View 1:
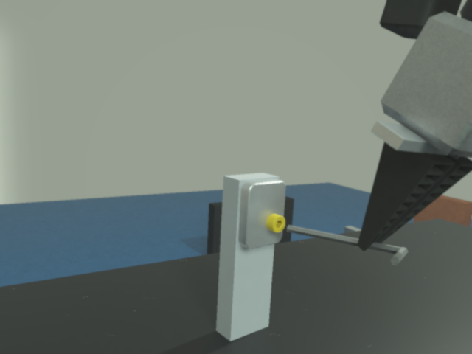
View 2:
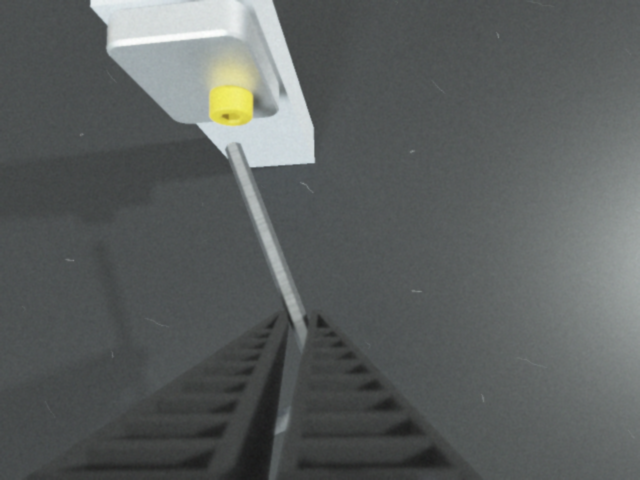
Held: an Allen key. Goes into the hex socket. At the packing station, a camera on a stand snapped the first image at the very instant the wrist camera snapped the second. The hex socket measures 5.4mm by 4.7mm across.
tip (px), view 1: (287, 228)
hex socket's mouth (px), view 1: (279, 224)
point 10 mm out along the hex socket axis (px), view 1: (290, 228)
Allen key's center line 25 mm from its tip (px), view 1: (326, 236)
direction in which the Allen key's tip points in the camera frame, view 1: [-0.85, -0.12, 0.50]
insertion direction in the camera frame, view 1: [-0.63, -0.16, 0.76]
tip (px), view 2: (232, 145)
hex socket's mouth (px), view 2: (231, 118)
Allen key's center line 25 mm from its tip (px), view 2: (265, 232)
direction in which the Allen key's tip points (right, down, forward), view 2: [-0.37, -0.91, 0.21]
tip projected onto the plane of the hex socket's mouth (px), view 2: (232, 119)
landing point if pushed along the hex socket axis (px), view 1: (279, 225)
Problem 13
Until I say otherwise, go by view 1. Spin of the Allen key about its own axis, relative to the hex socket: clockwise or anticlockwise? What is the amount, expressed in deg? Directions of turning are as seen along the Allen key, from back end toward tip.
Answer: Can't tell exactly from this view: somewhere between 9° clockwise and 24° anticlockwise. A closer look or another angle would help.
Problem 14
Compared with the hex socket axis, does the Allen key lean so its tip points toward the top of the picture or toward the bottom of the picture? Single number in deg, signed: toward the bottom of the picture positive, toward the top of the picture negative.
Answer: 8
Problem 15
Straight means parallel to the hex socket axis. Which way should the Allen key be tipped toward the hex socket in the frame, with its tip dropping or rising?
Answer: rising
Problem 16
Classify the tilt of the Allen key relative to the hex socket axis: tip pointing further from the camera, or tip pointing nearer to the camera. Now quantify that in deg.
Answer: 19° nearer
